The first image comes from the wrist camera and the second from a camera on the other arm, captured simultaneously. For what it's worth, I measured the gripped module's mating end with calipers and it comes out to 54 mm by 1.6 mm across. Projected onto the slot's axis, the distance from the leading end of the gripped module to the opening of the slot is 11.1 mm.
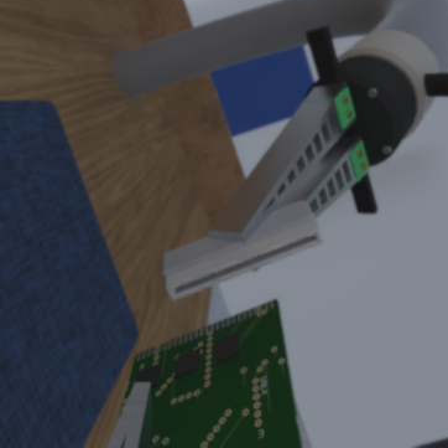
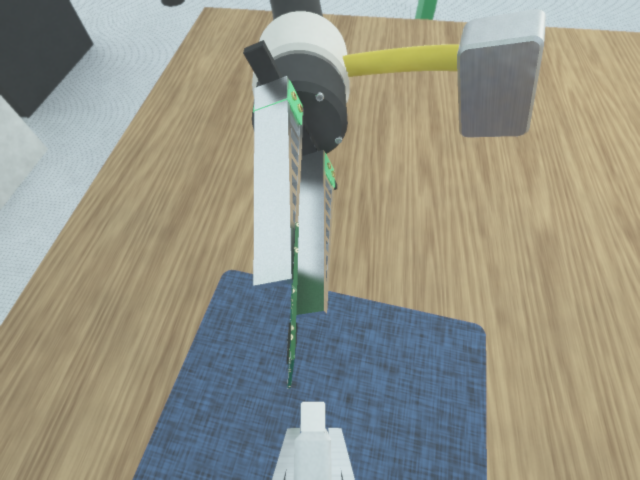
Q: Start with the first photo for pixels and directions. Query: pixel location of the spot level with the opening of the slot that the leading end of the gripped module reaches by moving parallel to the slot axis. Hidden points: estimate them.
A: [203, 307]
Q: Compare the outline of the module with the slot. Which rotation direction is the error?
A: Counterclockwise
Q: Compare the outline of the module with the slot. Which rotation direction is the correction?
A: Clockwise
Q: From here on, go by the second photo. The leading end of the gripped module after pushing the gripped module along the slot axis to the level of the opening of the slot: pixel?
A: [289, 405]
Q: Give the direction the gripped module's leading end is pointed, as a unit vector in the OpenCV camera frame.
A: [0.01, 0.84, -0.54]
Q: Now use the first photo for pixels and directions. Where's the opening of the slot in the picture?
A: [245, 265]
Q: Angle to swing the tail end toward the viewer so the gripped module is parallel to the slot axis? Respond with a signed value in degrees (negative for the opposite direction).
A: +1.8
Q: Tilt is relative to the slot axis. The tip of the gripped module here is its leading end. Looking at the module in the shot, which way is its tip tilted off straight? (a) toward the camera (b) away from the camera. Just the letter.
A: a
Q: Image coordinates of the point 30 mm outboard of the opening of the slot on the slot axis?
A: [259, 321]
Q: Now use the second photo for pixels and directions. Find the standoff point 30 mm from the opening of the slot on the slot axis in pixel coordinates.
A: [315, 318]
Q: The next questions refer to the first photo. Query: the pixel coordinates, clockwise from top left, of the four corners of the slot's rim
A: [173, 290], [314, 235], [316, 241], [175, 295]
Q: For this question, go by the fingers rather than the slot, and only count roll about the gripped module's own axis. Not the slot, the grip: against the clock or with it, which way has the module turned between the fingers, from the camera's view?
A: against
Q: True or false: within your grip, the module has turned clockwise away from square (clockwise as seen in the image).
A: False
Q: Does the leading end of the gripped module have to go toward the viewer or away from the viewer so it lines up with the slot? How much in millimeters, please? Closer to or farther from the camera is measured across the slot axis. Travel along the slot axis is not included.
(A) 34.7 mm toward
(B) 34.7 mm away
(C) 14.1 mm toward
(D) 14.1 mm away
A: C
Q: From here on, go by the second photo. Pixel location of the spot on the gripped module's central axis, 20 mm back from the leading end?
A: [292, 328]
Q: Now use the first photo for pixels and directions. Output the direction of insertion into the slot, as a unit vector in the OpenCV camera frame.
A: [-0.13, -0.29, 0.95]
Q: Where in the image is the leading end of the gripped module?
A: [205, 328]
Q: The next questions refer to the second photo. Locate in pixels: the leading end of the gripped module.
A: [290, 375]
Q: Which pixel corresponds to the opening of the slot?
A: [314, 404]
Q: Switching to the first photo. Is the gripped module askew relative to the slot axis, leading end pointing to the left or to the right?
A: right
